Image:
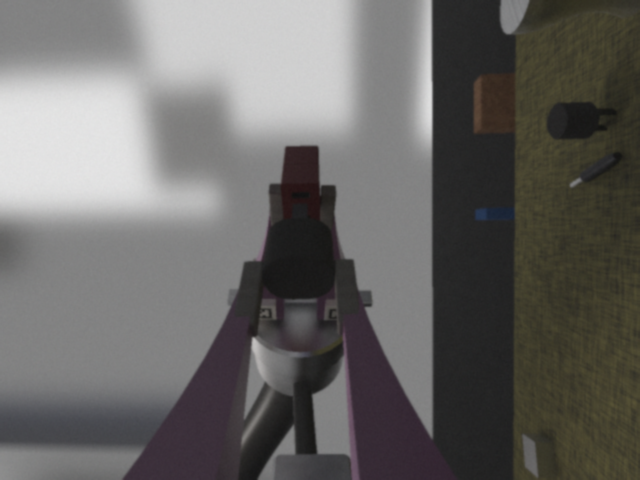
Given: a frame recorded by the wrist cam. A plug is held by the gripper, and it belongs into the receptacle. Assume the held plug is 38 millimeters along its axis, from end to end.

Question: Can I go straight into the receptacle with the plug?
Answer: Yes. It's lined up and straight, so guide it straight in.
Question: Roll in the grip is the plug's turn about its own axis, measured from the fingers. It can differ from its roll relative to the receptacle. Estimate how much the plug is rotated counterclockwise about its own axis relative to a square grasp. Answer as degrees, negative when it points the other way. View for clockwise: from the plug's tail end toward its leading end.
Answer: 0
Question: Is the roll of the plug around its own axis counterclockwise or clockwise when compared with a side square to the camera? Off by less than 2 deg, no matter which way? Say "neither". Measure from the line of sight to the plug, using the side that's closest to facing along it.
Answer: Counterclockwise
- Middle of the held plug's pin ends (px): (301, 216)
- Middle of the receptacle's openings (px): (301, 207)
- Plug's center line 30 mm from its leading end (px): (299, 265)
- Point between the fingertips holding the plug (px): (299, 266)
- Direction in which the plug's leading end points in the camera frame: [-0.02, -0.66, 0.75]
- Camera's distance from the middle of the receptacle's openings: 16.8 cm
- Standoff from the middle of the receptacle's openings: 7 mm
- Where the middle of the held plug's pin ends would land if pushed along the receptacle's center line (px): (301, 207)
